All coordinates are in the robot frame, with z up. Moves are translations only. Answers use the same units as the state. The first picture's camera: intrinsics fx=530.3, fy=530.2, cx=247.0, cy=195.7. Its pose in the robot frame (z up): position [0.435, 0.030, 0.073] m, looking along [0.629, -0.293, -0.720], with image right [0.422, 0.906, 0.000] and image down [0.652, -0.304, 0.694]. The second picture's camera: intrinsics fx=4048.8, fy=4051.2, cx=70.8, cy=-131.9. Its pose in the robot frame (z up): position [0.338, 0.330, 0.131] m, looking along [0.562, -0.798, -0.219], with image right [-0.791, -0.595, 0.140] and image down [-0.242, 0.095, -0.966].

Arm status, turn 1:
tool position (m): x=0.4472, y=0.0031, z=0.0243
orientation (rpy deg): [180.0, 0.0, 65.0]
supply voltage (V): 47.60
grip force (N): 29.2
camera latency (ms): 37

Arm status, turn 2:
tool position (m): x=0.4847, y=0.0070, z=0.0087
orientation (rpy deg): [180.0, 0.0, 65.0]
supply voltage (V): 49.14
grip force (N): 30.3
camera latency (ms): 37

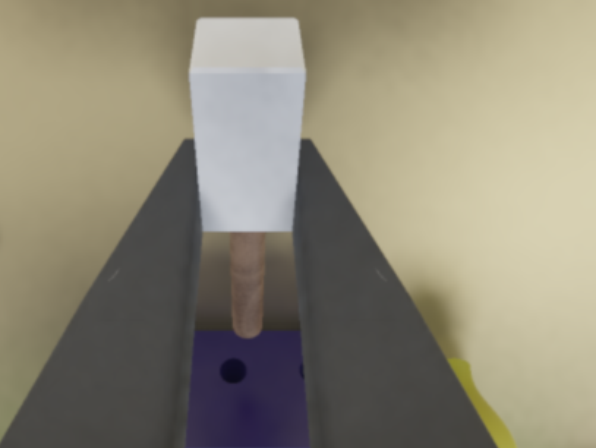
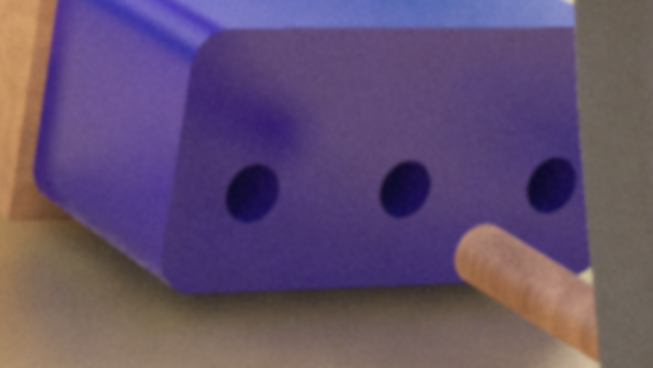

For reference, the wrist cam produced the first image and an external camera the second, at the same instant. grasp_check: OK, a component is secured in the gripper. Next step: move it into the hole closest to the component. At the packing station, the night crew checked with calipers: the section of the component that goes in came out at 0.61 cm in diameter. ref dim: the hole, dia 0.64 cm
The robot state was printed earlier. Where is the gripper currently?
x=0.4847, y=0.0070, z=0.0087
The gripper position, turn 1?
x=0.4472, y=0.0031, z=0.0243
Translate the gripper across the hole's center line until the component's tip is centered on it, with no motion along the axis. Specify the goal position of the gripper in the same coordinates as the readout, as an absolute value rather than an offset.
x=0.4833, y=0.0040, z=0.0087
